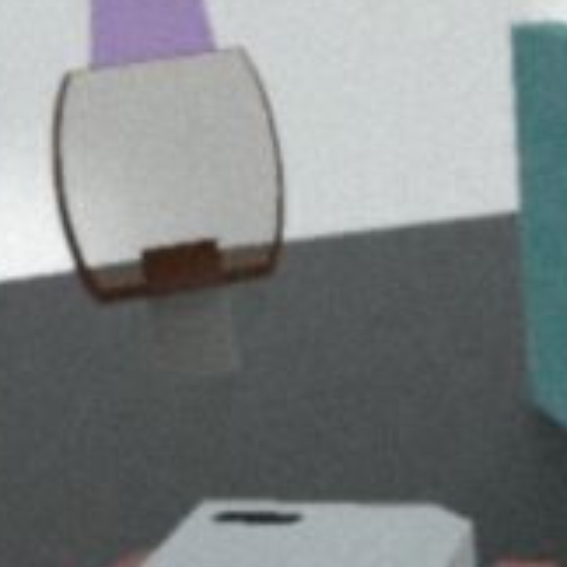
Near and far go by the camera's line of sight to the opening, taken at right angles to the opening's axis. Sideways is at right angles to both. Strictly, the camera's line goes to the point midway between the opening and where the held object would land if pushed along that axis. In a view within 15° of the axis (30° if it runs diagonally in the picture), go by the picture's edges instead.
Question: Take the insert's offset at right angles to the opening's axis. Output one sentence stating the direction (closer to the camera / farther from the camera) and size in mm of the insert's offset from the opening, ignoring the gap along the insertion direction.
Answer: The insert is 11.9 mm farther from the camera.
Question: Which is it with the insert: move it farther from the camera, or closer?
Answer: Move it closer to the camera, 11.9 mm.
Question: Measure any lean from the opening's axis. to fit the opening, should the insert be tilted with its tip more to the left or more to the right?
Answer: left
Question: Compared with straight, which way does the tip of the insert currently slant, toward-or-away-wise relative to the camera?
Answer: Toward the camera
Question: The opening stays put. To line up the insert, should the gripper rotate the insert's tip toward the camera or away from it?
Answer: Rotate the tip 6° away from the camera.
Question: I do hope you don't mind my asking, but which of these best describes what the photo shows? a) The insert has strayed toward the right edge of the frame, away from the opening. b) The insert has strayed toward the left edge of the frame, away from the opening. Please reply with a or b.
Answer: b
